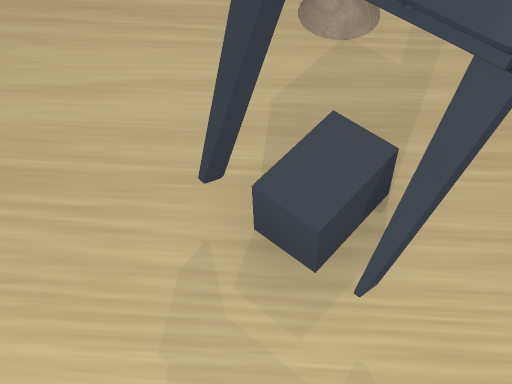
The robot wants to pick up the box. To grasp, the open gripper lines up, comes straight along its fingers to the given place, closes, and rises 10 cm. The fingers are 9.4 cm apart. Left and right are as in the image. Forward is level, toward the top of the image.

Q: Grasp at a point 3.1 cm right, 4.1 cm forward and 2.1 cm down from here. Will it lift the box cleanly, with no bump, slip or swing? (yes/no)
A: yes
